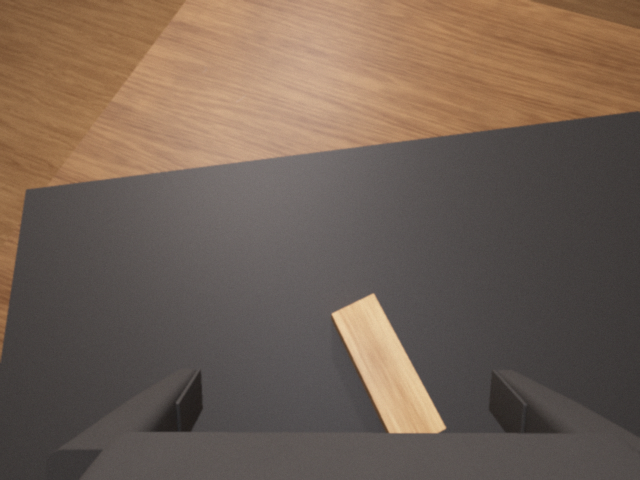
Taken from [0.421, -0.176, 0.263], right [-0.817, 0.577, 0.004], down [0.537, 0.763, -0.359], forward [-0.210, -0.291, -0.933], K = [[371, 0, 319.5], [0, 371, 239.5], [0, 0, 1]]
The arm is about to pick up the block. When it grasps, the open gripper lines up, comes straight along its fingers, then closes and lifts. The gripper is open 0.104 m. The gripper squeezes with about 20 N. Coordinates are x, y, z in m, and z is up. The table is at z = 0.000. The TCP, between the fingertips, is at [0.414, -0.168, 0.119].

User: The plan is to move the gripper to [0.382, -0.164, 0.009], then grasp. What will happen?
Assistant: It's held firmly, and lifts cleanly.

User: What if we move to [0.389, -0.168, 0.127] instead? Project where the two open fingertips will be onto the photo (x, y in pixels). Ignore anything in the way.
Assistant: [258, 344] and [550, 346]
